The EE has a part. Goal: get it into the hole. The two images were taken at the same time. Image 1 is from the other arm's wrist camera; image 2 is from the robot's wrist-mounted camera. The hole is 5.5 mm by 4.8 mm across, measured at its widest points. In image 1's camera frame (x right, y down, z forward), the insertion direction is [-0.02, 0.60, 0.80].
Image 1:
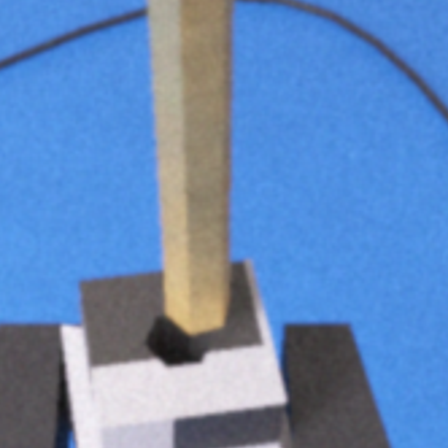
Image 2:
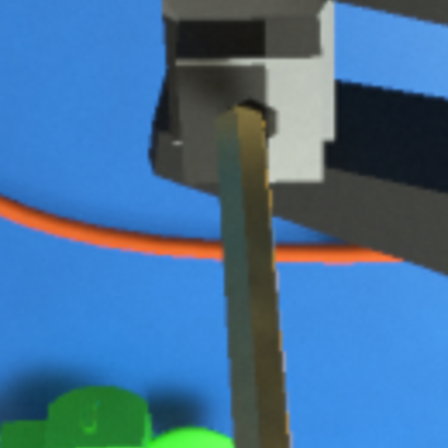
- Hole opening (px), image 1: [179, 339]
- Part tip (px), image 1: [198, 308]
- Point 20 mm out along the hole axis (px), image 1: [186, 174]
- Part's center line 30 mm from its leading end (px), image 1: [192, 41]
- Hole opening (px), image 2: [251, 122]
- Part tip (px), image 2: [239, 124]
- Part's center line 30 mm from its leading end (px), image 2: [256, 365]
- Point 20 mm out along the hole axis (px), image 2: [252, 263]
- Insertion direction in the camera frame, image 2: [-0.03, -0.72, 0.69]
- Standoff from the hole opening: 0.2 cm
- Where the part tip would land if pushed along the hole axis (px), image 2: [239, 108]
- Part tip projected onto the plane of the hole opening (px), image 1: [197, 325]
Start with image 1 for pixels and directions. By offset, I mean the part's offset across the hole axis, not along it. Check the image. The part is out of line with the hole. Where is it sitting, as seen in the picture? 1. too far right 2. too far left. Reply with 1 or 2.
1
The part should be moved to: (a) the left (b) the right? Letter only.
a
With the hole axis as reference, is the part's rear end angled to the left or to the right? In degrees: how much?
Left, 3°
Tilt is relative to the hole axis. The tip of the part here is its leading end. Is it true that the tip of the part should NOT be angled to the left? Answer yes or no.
no
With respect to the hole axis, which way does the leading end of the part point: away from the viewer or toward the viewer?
Away
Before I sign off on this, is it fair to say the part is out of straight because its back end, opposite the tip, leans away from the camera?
No
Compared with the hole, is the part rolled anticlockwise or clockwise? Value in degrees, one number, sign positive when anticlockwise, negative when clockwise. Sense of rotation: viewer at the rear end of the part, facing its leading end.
6
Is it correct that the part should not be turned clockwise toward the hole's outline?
No
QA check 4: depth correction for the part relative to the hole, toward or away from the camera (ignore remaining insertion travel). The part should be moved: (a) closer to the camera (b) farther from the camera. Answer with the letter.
a
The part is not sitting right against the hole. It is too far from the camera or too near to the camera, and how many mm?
Too far from the camera, by 1 mm.
